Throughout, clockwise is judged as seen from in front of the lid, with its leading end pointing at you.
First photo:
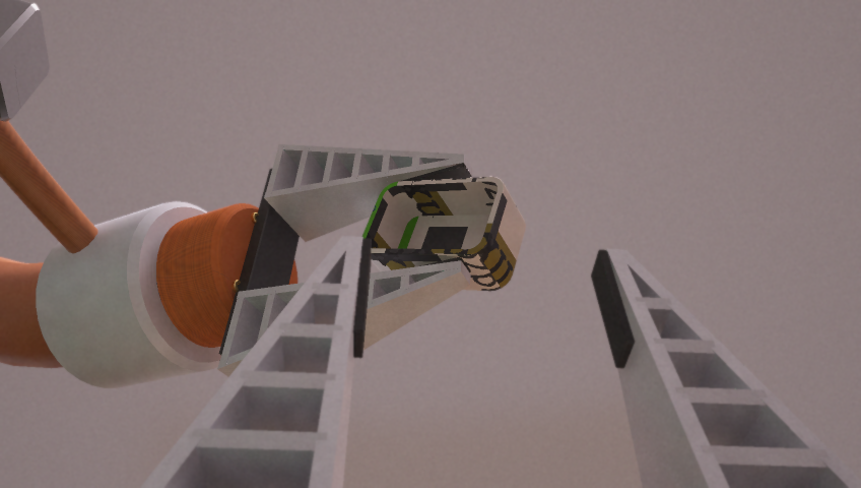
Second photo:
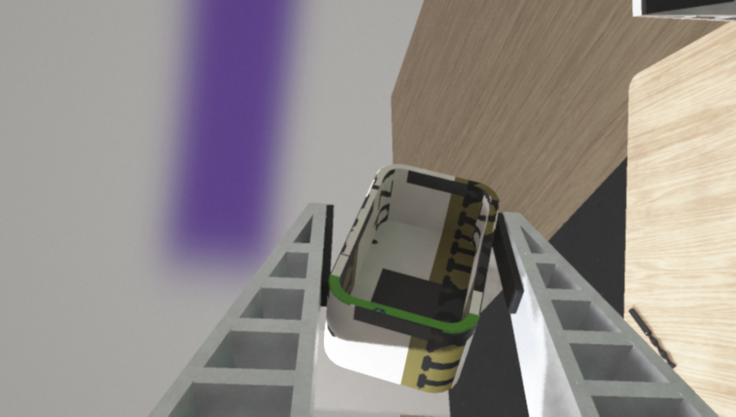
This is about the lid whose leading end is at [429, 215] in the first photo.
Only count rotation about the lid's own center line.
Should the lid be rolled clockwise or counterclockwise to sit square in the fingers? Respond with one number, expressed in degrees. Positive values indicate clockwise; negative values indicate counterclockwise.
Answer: -16.4

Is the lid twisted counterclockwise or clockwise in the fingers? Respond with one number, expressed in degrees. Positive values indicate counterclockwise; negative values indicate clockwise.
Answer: -16.4
